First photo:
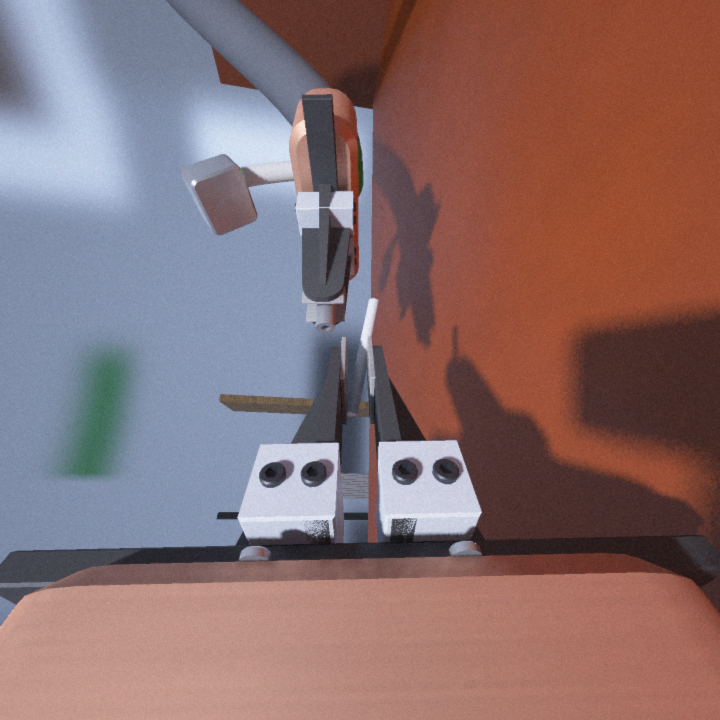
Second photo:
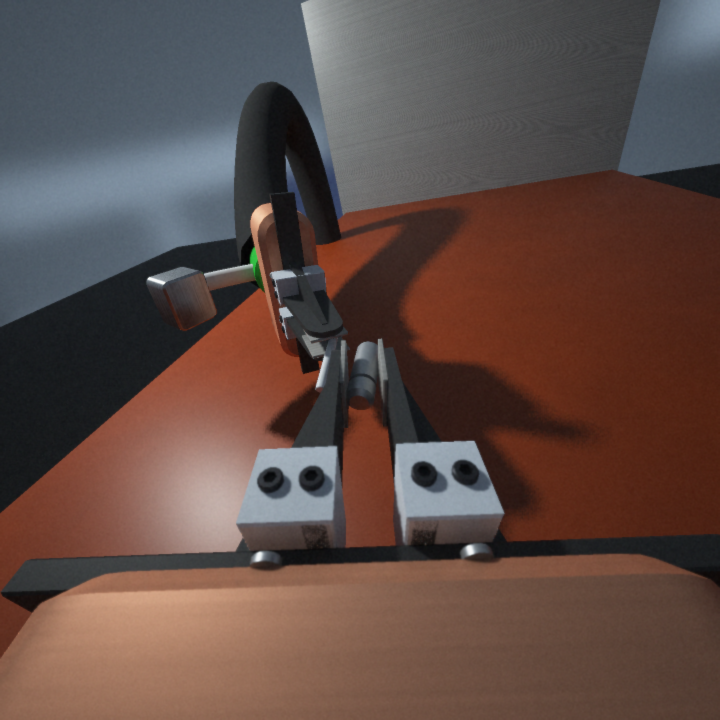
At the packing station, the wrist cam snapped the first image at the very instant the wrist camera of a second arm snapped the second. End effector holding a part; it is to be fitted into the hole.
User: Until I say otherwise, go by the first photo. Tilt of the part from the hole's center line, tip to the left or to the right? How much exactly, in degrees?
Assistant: right, 12 degrees
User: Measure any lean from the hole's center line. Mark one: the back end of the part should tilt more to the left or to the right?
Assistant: right
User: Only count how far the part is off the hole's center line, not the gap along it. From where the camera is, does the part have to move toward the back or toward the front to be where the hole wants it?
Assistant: back
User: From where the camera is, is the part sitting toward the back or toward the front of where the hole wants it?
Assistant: front
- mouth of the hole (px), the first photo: [325, 328]
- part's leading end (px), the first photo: [374, 301]
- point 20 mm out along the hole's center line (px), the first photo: [324, 364]
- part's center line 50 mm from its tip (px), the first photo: [351, 413]
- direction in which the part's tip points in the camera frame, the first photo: [0.18, -0.89, 0.42]
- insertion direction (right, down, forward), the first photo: [-0.02, -0.91, 0.42]
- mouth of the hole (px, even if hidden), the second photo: [368, 351]
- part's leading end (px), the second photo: [320, 390]
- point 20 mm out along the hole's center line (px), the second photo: [373, 328]
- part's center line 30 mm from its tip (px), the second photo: [331, 346]
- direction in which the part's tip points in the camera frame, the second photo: [-0.12, 0.72, -0.68]
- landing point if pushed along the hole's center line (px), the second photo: [319, 391]
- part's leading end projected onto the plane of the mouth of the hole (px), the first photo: [374, 298]
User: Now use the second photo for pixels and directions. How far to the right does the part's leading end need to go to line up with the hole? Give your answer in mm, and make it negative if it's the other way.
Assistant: +16
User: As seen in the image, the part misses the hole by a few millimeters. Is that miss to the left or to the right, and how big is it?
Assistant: To the left, 16 mm
